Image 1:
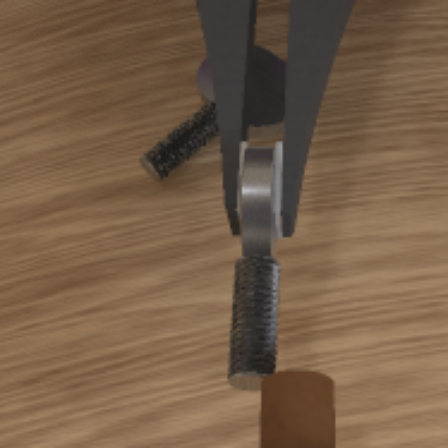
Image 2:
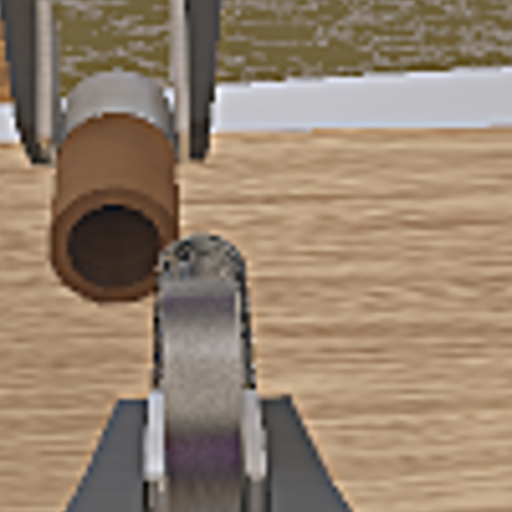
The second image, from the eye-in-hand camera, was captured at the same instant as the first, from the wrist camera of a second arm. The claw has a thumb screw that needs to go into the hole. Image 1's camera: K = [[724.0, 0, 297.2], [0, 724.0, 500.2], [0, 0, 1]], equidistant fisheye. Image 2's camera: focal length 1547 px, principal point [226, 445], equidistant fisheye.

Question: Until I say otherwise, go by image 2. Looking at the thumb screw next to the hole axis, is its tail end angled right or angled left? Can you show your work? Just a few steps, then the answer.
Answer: Tip at [201, 272]
30 mm back along its center line: [204, 424]
If it were straight, that would be at [214, 432]
The difference has a component of 9.5 px left
At about 11.08 px/mm, that's 9.5 / 11.08 = 0.9 mm
Its tail end leans asin(0.9 / 30) = 2° that way, so its tip points right
Answer: Left

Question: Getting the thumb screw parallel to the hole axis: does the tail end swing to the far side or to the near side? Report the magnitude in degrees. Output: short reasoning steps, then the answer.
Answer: Tip at [201, 272]
30 mm back along its center line: [204, 424]
If it were straight, that would be at [214, 432]
The difference has a component of 9.0 px to the near side
At about 9.12 px/mm, that's 9.0 / 9.12 = 1.0 mm
Its tail end leans asin(1.0 / 30) = 2° that way, so its tip points to the far side
Answer: 2 deg to the far side

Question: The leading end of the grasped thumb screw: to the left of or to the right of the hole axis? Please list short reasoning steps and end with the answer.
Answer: Tip at [201, 272], hole at [114, 247]
Gap along the axis ≈ 1.2 mm
Pushed straight in, it lands at [200, 267]
Its miss has a component of 85.8 px right
Scale that way ≈ 9.36 px/mm
Offset = 85.8 / 9.36 = 9.2 mm
Answer: Right

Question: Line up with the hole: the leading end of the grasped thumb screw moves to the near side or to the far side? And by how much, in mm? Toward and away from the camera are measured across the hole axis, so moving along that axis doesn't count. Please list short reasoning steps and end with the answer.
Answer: Image 2: tip at [201, 272], hole at [114, 247]
Image 1: tip at [251, 383], hole at [297, 384]
Let g be the gap along the axis, d the offset away from image 2's camera, and s the offset to the right in image 2
s ≈ 9.2 mm
In image 2 it looks 2.5 mm out along the axis: 0.47 g + 0.88 d - 0.05 s = 2.5
In image 1 it looks 0.1 mm out along the axis: 0.93 g - 0.37 d = 0.1
Solving: g = 1.2 mm, d = 2.7 mm
Answer: 2.7 mm to the near side

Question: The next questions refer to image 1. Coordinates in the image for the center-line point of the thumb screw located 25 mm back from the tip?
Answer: [257, 273]

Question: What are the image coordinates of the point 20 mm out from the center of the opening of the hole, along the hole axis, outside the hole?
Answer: [297, 294]

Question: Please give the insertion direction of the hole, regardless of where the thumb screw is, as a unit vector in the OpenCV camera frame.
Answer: [0.00, 0.98, -0.22]

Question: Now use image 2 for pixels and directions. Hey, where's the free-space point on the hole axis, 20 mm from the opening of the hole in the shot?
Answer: [112, 345]

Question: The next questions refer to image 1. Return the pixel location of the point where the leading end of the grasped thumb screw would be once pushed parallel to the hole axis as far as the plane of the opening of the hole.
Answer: [251, 389]
